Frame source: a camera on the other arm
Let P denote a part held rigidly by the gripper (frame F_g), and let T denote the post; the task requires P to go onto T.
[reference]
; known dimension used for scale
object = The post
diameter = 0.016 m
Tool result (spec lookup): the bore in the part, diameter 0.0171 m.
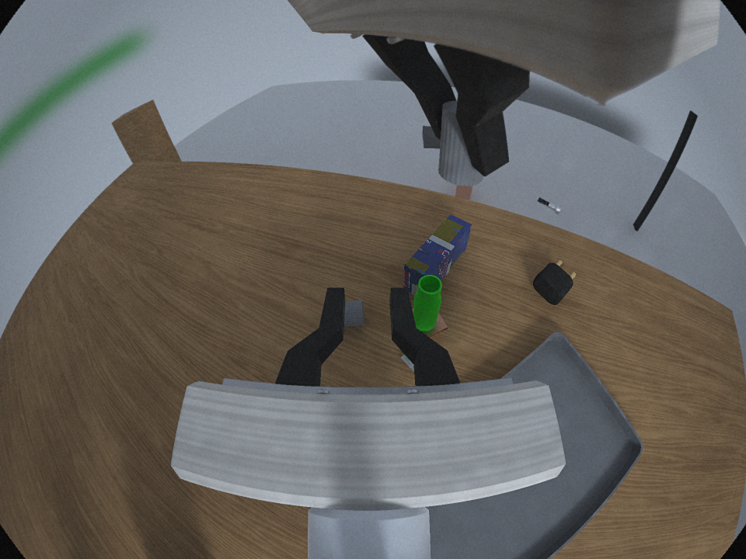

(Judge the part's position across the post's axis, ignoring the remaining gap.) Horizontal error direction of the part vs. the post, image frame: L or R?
R
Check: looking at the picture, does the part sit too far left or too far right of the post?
Too far right
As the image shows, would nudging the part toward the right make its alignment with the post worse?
Yes
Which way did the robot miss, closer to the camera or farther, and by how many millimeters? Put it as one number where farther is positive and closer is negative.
+3 mm
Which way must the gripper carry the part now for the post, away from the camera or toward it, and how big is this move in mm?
Toward the camera, 3 mm.
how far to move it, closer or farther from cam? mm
closer, 3 mm
